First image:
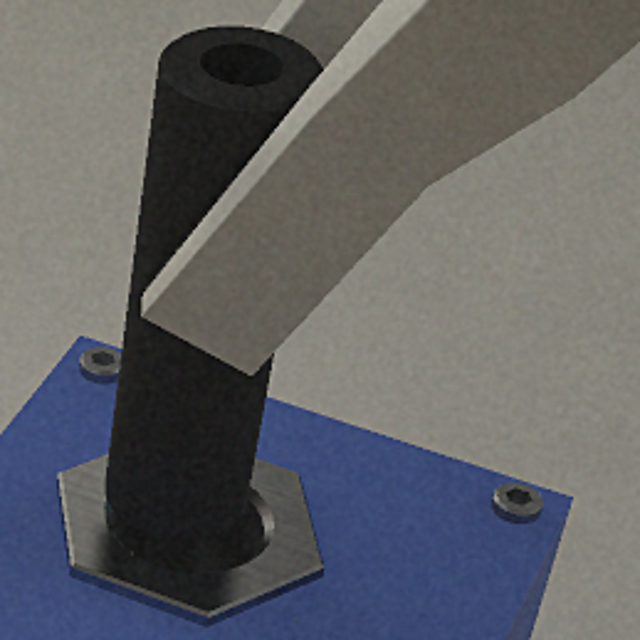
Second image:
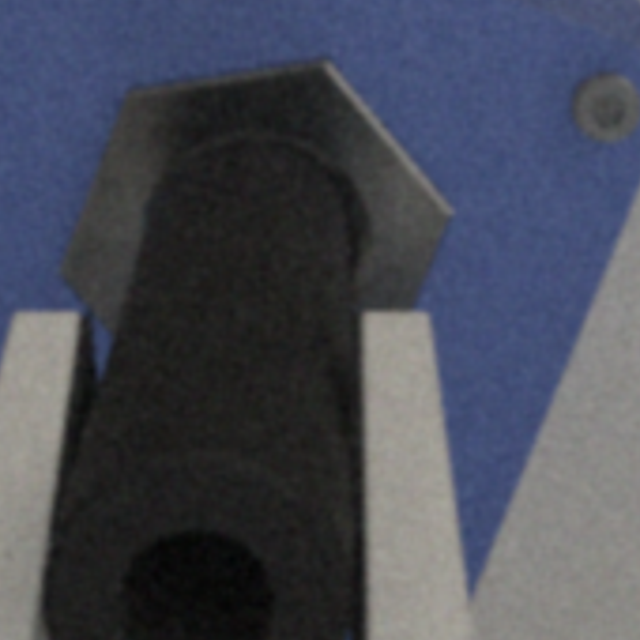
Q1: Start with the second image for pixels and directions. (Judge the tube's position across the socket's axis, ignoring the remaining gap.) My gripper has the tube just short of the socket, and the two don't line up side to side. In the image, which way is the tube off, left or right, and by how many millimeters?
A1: Left, 0.8 mm

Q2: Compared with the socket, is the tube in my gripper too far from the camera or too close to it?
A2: It's too close to the camera.

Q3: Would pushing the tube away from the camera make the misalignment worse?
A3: No
